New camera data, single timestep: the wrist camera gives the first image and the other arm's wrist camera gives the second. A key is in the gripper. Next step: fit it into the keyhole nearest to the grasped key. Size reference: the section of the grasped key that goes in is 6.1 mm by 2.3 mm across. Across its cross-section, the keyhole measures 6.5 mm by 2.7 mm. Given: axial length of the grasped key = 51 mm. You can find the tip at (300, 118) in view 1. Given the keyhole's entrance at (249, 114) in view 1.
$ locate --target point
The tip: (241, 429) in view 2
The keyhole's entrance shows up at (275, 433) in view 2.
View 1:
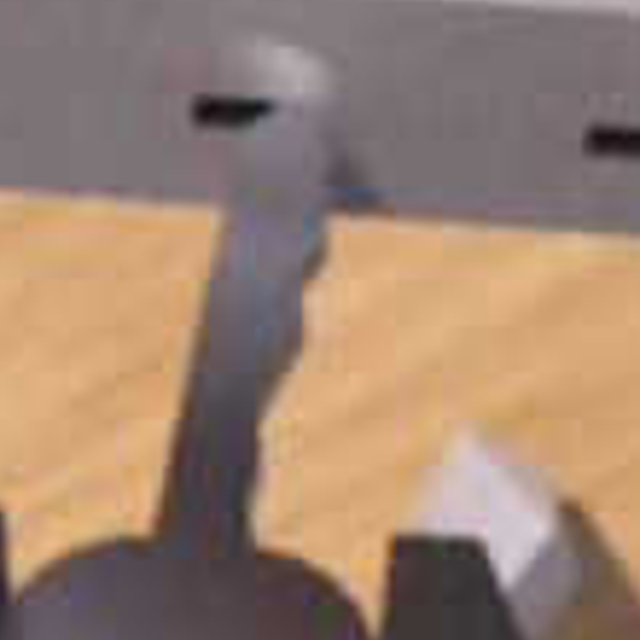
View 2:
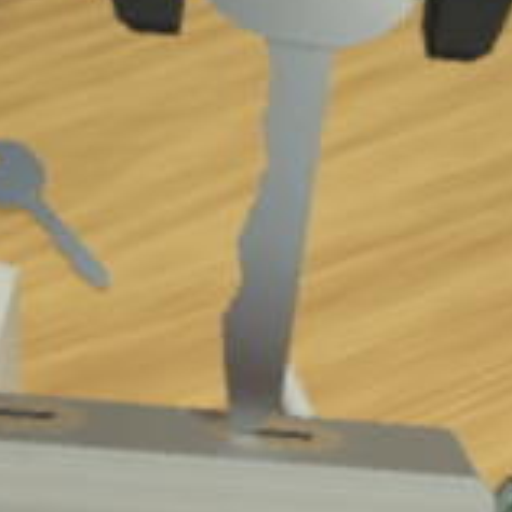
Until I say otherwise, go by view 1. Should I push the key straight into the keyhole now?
No. Swing the key's back end 4 degrees to the right and 2 degrees away from the viewer, pivoting on its tip. Shift the key 2.9 mm to the left and 0.6 mm away from the viewer. Then guide it straight in.
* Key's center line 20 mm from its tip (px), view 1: (246, 383)
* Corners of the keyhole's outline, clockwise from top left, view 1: (191, 93), (305, 102), (306, 135), (193, 127)
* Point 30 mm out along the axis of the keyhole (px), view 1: (194, 546)
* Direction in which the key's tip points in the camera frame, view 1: [0.09, -0.84, 0.53]
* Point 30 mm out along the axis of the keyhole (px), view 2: (307, 68)
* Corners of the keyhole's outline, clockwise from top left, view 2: (238, 427), (311, 433), (312, 440), (238, 434)
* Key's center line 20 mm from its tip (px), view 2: (274, 194)
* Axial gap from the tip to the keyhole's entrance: 0.3 mm
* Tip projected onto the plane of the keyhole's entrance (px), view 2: (241, 431)
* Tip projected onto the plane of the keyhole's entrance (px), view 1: (300, 115)
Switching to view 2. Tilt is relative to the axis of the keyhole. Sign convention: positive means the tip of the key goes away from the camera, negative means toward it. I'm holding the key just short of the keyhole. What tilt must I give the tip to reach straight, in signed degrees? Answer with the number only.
-3
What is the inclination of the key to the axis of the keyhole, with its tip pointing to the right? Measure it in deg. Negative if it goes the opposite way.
-3
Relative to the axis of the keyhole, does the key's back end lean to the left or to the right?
Right
